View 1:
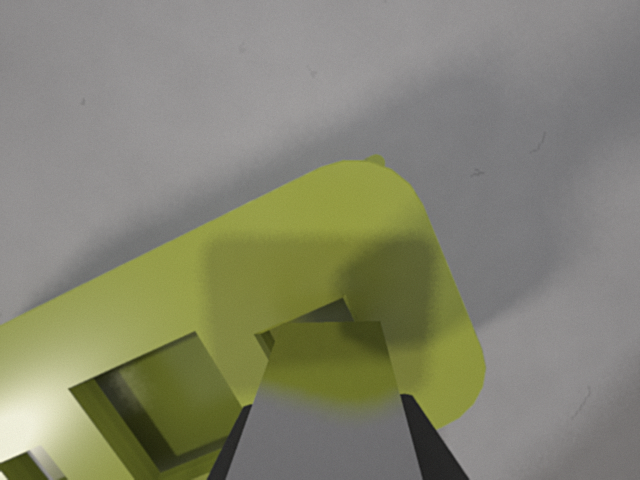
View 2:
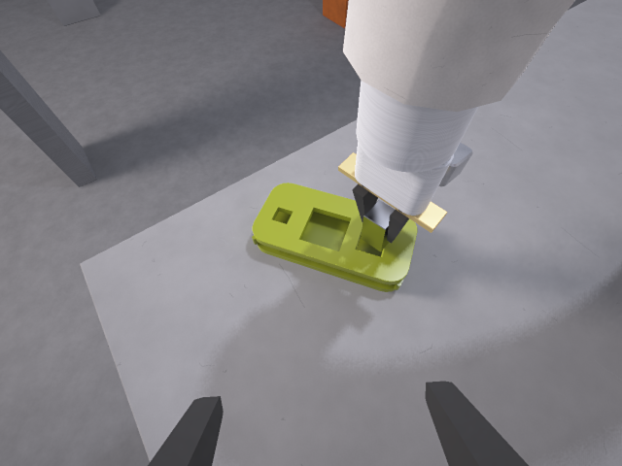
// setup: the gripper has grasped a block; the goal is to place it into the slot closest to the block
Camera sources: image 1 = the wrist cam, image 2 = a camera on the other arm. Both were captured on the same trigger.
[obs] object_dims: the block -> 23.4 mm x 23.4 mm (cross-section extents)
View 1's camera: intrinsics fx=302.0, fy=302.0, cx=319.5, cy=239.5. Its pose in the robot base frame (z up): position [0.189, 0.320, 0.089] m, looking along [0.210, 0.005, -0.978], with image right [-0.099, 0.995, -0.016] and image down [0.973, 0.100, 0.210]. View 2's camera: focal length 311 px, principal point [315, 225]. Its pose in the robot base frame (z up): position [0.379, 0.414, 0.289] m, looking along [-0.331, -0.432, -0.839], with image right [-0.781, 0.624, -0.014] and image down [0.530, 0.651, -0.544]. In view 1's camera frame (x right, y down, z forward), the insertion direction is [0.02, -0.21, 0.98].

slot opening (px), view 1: [320, 355]
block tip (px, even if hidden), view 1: [332, 363]
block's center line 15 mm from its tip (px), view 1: [331, 411]
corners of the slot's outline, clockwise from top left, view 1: [259, 335], [343, 299], [380, 375], [300, 408]
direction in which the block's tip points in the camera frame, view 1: [0.06, -0.24, 0.97]
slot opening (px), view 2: [371, 242]
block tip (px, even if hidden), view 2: [377, 237]
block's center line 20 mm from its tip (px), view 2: [379, 226]
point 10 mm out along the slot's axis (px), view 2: [373, 237]
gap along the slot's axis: 9 mm
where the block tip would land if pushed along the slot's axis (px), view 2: [376, 241]
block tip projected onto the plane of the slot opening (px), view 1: [332, 344]
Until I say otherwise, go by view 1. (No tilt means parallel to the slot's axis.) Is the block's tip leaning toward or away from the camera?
It's leaning toward the camera.
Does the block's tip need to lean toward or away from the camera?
It needs to lean away from the camera.
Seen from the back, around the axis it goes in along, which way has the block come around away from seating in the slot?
Clockwise
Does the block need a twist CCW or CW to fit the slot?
It needs a 22° twist CCW.
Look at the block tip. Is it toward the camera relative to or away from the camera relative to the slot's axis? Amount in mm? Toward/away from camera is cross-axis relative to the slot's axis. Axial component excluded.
3 mm toward
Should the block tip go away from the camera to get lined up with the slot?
yes
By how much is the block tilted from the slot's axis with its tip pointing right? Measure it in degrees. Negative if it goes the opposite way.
3
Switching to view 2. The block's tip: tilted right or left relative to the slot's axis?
right
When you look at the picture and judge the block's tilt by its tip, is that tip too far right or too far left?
The tip is too far right.
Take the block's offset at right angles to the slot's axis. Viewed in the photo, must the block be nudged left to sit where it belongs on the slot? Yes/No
Yes
